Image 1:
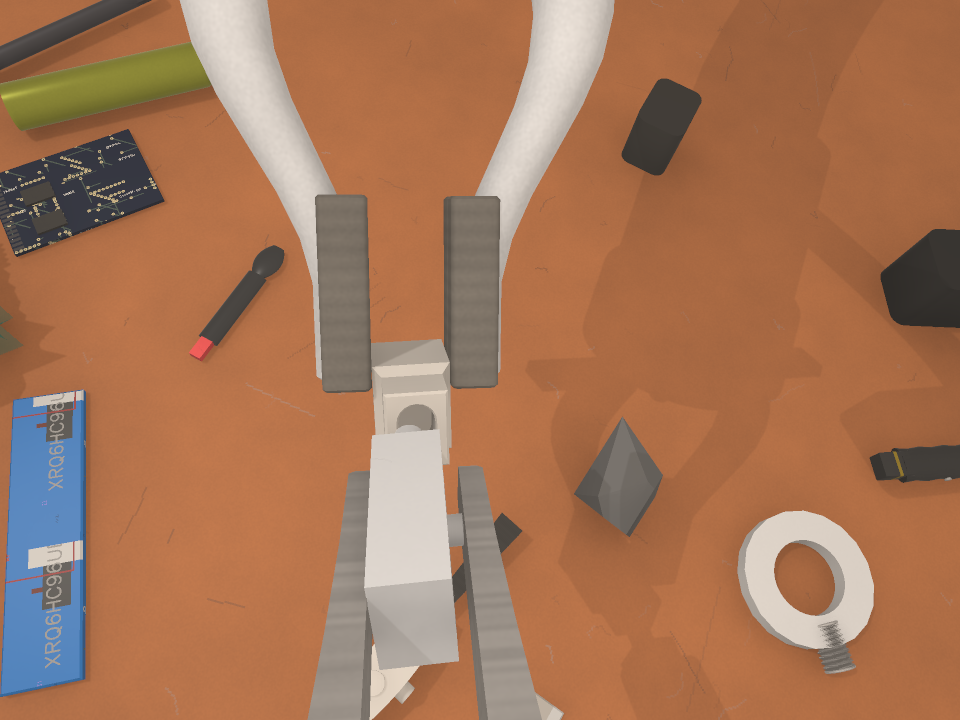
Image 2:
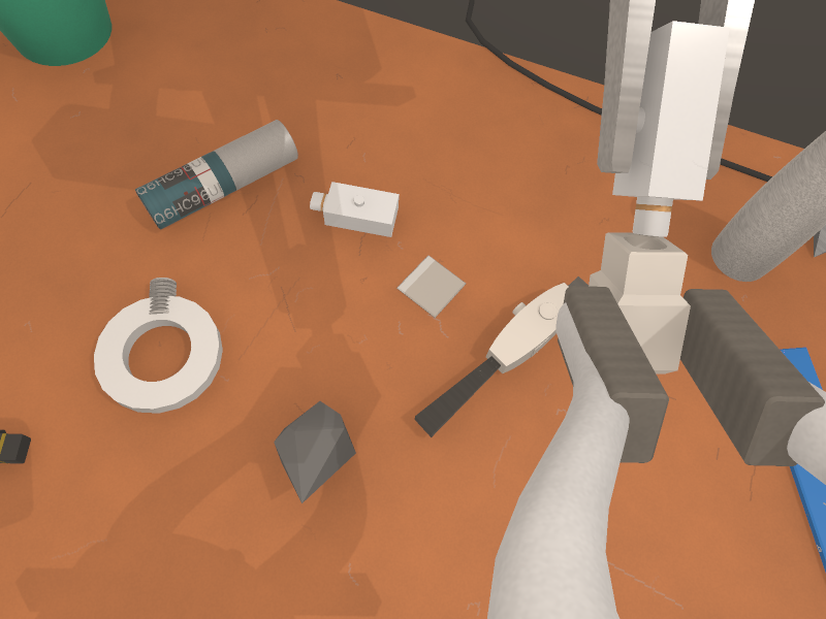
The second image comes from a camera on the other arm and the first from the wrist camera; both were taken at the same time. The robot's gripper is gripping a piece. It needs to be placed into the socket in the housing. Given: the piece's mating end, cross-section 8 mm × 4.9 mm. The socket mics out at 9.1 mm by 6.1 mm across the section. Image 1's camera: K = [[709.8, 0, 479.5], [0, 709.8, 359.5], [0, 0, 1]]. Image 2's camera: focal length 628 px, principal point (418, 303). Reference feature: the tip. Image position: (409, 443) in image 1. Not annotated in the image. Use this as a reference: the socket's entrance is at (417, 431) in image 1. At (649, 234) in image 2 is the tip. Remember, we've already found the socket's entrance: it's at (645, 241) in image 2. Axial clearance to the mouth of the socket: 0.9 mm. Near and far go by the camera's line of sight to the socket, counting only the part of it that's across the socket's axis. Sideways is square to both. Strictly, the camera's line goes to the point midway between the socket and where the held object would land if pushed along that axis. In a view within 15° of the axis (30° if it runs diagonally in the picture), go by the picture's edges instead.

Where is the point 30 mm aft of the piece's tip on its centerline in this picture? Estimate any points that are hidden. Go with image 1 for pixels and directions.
(413, 589)
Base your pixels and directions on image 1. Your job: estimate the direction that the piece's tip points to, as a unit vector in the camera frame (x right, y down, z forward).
[-0.10, -0.52, 0.85]
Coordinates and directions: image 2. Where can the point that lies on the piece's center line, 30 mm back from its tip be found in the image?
(673, 67)
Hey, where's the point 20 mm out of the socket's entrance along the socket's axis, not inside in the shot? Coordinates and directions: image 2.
(662, 131)
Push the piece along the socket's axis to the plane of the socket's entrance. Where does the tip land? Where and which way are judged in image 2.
(648, 239)
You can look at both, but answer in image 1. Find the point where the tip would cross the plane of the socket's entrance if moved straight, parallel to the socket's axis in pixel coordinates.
(409, 441)
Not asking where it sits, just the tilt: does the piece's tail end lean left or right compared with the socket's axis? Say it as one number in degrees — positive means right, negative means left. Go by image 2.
-1
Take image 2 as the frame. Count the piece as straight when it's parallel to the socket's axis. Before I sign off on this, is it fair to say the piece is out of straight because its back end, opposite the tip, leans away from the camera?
Yes
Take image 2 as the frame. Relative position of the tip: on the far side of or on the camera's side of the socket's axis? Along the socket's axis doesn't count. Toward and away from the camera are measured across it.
Far side
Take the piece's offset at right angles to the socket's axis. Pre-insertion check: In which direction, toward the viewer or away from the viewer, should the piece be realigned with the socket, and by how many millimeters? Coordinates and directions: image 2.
Toward the viewer, 2.0 mm
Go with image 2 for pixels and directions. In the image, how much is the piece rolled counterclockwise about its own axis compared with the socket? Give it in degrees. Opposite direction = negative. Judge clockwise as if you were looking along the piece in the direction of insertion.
+4
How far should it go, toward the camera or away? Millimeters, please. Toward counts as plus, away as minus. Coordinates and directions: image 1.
+1.5 mm
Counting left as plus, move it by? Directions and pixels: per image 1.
-1.5 mm
